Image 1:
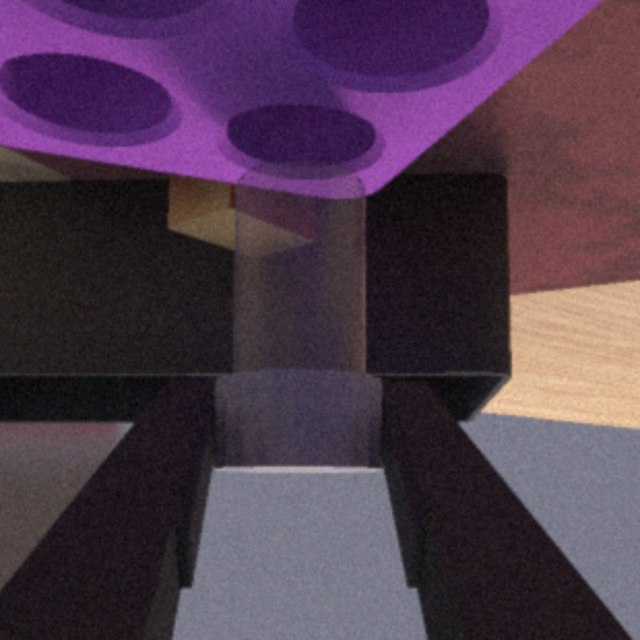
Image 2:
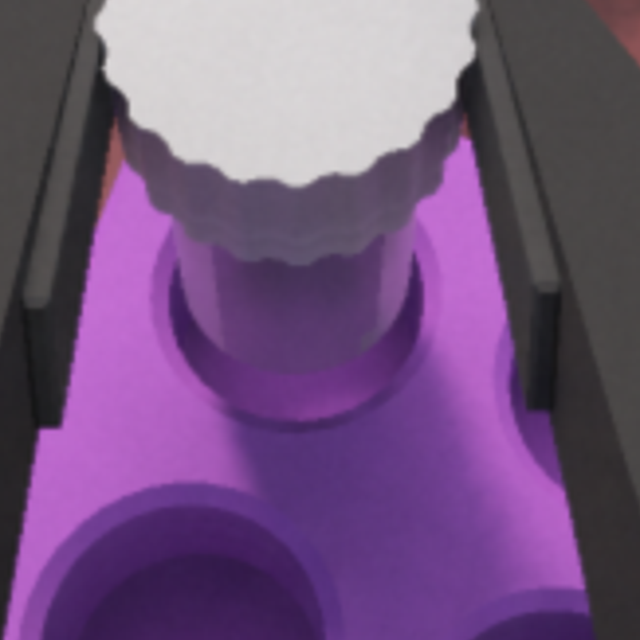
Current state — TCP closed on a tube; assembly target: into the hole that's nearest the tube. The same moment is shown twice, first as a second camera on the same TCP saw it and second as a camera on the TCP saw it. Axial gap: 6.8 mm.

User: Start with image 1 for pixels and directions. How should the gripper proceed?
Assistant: It's lined up and straight, so push it straight in.

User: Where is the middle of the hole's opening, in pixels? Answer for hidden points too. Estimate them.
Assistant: (301, 145)

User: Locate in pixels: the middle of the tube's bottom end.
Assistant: (301, 183)

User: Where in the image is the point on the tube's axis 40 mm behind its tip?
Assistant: (298, 424)

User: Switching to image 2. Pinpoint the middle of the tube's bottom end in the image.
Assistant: (296, 268)

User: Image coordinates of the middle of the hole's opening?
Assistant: (297, 289)

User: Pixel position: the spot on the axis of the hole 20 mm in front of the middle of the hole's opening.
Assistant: (295, 205)

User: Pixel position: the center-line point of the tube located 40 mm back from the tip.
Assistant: (289, 63)

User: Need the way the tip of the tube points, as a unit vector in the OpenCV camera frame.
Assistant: [-0.04, 0.51, 0.86]

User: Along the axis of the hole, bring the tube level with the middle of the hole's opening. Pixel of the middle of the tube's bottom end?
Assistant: (296, 295)

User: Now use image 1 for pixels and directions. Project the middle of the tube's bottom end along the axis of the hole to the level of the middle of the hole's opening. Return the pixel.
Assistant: (301, 144)

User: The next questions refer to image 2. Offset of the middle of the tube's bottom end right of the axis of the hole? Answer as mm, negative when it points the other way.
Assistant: 0.0
